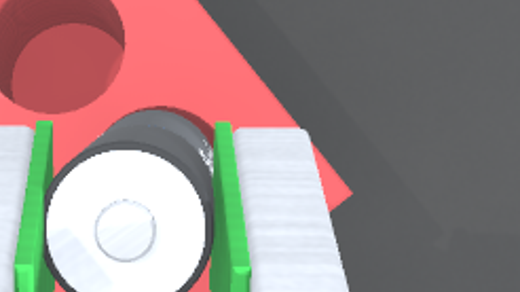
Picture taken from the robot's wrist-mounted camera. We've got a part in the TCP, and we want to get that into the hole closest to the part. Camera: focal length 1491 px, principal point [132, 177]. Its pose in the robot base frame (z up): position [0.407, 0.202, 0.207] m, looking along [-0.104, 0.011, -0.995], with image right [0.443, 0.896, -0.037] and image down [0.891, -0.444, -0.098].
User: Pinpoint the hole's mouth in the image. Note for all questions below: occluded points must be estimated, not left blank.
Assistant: [160, 178]
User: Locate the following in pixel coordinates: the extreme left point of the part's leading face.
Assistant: [91, 172]
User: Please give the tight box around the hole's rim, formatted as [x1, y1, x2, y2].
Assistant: [87, 106, 233, 251]
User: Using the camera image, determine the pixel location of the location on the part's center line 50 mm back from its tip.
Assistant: [125, 229]
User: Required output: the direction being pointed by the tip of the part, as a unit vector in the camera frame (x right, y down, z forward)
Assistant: [0.06, -0.10, 0.99]
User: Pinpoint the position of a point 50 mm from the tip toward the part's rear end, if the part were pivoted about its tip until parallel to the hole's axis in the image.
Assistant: [140, 109]
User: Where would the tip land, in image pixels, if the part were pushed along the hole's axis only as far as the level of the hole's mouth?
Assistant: [154, 173]
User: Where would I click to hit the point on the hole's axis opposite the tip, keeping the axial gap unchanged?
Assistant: [160, 177]
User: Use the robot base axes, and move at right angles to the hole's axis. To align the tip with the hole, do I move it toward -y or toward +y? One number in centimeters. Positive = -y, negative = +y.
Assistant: -0.04
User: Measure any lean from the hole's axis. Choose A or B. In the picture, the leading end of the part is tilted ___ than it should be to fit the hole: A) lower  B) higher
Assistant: B
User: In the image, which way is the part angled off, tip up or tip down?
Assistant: Tip up
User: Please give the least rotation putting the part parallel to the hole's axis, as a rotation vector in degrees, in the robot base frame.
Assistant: [-6, -9, 0]
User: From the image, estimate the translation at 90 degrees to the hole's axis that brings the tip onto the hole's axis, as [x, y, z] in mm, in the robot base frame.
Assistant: [0.8, 0.4, 0.0]
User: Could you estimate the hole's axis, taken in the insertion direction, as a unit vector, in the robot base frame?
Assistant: [0.00, 0.00, -1.00]
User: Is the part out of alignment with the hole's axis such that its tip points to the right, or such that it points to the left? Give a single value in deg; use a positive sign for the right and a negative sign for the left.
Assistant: +1
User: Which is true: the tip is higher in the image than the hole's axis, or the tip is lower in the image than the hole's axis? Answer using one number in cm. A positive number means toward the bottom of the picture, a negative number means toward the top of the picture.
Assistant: -0.05
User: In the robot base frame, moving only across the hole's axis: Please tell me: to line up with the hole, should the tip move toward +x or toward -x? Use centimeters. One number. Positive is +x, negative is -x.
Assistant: +0.08
